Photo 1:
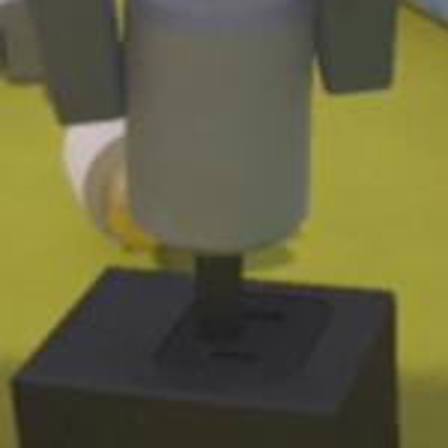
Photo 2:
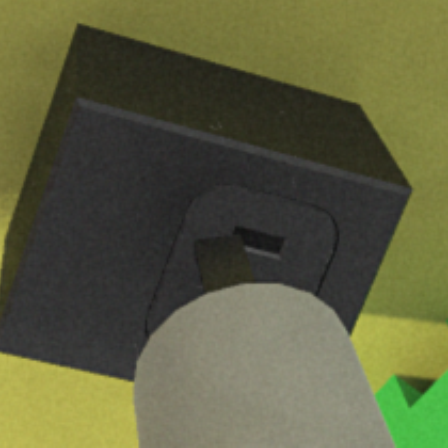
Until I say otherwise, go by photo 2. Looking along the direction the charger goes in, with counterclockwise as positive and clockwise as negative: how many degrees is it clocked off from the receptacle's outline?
21°
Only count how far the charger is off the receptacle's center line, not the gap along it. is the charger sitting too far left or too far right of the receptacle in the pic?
too far left
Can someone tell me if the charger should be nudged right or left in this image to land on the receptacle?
It should be nudged right.
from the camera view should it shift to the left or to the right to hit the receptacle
to the right
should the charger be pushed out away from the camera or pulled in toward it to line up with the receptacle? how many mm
pushed out away from the camera, 2.8 mm
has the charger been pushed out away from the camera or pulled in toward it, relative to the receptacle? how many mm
pulled in toward the camera, 2.8 mm
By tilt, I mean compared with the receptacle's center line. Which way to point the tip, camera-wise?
Away from the camera.
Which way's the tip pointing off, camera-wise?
Toward the camera.
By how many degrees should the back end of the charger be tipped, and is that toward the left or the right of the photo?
2°, toward the left.
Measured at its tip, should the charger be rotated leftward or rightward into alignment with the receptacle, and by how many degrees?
Rightward, 2°
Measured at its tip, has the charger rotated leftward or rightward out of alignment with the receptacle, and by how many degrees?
Leftward, 2°
